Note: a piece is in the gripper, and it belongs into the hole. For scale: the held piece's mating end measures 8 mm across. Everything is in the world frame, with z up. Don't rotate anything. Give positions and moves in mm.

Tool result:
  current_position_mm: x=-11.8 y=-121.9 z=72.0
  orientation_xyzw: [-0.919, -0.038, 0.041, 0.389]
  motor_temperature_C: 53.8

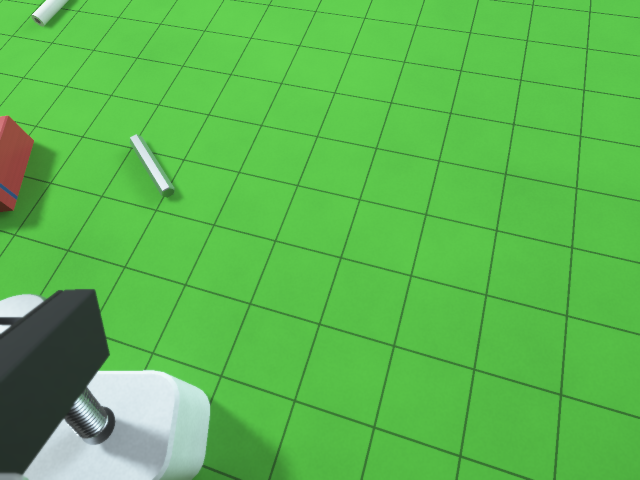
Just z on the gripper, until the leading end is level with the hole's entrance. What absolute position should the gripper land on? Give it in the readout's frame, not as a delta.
x=-11.8 y=-121.9 z=68.4

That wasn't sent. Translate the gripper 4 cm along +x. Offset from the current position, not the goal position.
x=40.0 y=0.0 z=0.0

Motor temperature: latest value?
53.8 C
